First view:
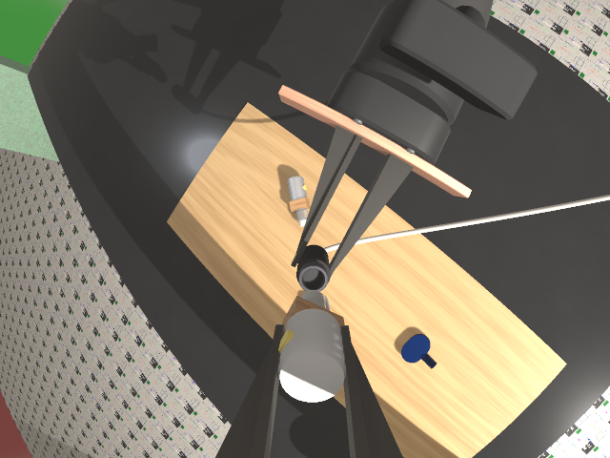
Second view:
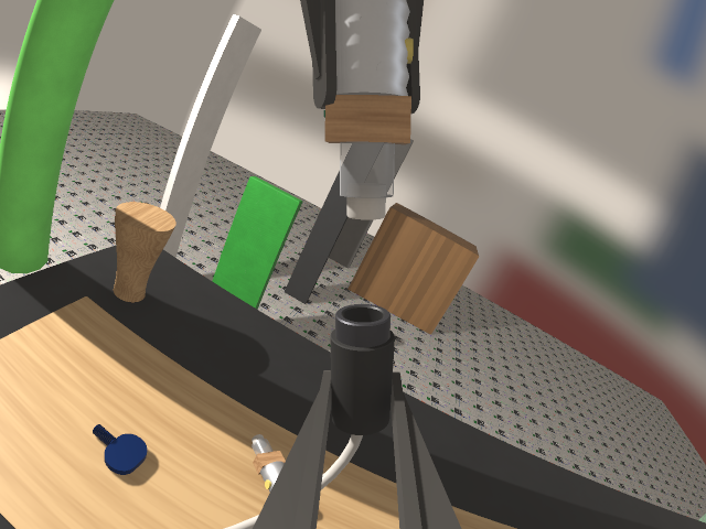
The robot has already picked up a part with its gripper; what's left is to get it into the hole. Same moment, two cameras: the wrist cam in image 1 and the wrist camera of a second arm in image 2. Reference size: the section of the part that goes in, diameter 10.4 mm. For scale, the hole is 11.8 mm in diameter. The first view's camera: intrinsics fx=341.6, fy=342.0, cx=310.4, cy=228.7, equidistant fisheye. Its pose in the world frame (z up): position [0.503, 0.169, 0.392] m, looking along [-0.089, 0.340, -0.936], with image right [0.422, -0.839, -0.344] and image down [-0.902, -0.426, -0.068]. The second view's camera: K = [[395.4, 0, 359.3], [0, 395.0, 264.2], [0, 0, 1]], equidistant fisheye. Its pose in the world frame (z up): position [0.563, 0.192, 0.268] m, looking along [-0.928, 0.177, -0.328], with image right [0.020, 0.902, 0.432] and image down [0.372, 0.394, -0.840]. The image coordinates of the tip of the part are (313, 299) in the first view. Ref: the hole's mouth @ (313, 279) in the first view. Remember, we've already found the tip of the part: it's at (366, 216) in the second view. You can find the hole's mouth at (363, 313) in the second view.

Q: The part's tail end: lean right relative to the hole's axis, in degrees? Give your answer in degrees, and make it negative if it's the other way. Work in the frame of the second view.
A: 0
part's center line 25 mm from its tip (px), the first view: (312, 325)
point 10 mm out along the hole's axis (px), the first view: (313, 286)
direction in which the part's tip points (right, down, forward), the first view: [0.01, -0.21, 0.98]
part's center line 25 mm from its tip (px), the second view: (367, 123)
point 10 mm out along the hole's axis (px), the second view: (363, 280)
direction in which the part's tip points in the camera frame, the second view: [-0.02, 0.96, 0.27]
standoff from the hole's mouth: 0.0282 m
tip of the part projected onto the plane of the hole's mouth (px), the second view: (364, 314)
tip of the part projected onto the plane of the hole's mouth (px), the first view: (313, 278)
